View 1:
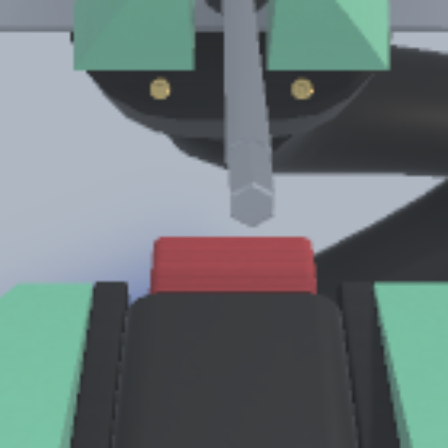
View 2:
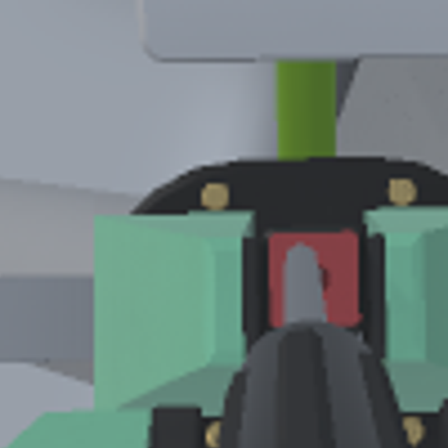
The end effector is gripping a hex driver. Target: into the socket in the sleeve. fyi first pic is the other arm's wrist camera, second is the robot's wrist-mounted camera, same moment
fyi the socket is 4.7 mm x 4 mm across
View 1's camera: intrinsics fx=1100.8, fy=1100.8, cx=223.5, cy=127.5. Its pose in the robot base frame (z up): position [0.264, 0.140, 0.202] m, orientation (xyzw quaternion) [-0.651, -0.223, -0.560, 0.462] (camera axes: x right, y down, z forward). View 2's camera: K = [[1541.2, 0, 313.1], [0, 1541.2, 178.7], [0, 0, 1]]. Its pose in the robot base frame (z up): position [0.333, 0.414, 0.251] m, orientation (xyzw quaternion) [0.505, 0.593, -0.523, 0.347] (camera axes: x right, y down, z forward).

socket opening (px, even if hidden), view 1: (232, 300)
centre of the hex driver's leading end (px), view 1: (252, 206)
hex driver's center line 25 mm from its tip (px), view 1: (245, 104)
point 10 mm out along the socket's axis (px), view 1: (231, 222)
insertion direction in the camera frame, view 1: [0.00, 0.54, -0.84]
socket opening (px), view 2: (314, 279)
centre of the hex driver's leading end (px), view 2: (300, 258)
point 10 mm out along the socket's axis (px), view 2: (314, 275)
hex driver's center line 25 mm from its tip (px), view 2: (302, 287)
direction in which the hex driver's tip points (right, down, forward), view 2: [-0.02, -0.08, 1.00]
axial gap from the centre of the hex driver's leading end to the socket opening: 9 mm
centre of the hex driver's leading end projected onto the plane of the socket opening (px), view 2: (300, 263)
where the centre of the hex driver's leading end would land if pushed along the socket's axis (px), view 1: (255, 278)

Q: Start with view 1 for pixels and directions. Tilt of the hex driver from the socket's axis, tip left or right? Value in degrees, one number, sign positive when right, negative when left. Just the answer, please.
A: 1

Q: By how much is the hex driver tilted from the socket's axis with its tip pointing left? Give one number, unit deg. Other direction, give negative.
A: -1

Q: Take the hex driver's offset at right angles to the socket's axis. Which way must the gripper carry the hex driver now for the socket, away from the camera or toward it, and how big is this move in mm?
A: Away from the camera, 2 mm.

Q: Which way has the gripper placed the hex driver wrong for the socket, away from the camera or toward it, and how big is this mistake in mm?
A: Toward the camera, 2 mm.

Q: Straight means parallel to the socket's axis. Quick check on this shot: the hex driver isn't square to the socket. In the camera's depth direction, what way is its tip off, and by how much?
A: Toward the camera, 11°

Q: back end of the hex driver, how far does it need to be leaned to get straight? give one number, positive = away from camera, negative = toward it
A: -11°

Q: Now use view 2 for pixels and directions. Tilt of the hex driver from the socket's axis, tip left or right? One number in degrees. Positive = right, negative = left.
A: -1

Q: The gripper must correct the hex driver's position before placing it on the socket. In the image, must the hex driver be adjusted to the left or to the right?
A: To the right

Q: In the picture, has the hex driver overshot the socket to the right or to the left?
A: It has overshot to the left.
